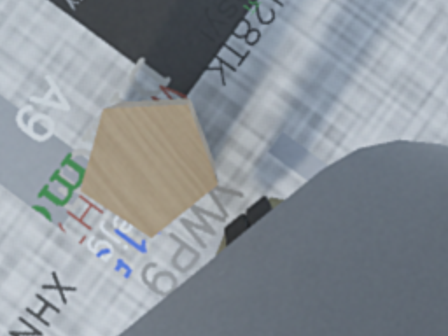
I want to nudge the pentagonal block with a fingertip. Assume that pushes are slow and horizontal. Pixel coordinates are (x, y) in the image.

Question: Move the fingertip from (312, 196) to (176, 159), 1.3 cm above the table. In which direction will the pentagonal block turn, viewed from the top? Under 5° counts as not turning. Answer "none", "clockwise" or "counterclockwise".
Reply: none

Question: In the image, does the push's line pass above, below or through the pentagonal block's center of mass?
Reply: Through it

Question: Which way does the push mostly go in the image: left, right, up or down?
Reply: left
